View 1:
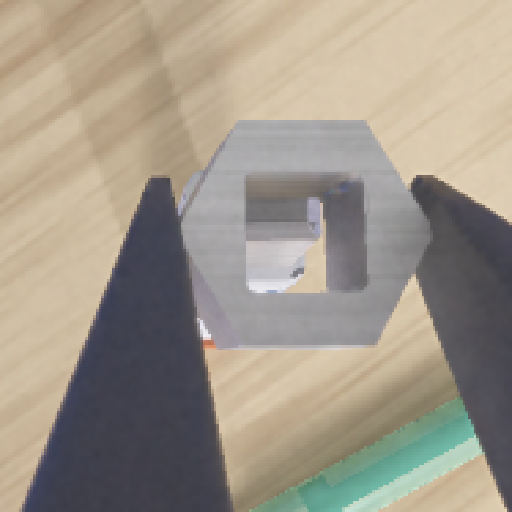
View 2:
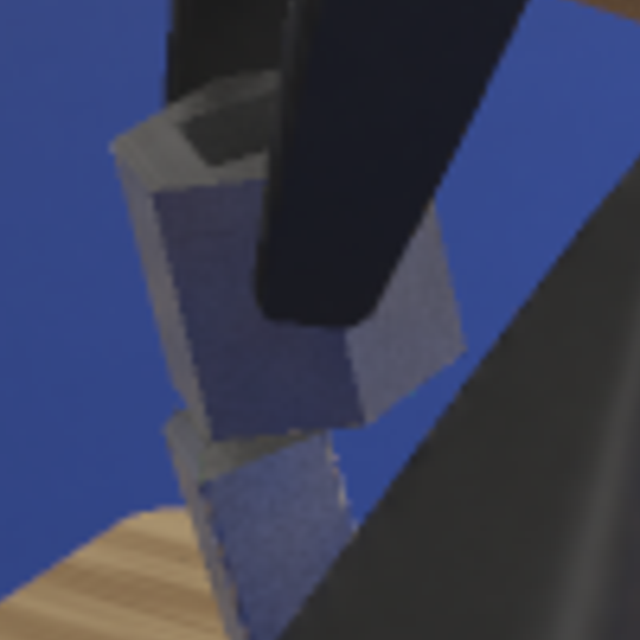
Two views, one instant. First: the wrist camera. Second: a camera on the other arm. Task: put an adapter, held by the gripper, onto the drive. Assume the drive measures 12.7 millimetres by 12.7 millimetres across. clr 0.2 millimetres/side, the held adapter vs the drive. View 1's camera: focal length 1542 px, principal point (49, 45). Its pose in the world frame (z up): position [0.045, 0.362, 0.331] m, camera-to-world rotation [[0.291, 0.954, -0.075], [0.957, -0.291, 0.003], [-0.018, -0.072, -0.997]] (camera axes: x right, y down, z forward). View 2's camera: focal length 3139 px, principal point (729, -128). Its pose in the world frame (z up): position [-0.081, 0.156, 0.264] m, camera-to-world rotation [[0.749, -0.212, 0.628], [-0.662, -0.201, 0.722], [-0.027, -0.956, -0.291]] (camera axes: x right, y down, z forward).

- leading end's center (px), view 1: (272, 250)
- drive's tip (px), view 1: (272, 188)
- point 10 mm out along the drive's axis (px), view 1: (282, 174)
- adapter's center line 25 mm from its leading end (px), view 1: (305, 231)
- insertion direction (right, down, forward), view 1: [0.02, 0.26, 0.97]
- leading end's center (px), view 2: (318, 368)
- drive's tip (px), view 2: (238, 410)
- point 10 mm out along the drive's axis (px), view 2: (210, 316)
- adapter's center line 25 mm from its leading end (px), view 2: (261, 124)
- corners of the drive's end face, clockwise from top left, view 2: (169, 409), (274, 366), (308, 411), (200, 455)
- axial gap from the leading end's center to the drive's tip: 1.1 mm
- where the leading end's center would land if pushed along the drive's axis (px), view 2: (321, 378)
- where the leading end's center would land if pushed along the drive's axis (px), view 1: (271, 251)
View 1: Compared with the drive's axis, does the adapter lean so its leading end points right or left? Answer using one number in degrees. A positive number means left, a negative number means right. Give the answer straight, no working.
1
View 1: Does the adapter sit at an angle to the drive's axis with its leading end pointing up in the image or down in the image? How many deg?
up, 3°
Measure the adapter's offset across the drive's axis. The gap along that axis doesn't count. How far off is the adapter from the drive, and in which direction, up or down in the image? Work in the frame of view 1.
8.1 mm down
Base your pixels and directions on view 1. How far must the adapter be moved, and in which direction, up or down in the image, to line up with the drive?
8.1 mm up
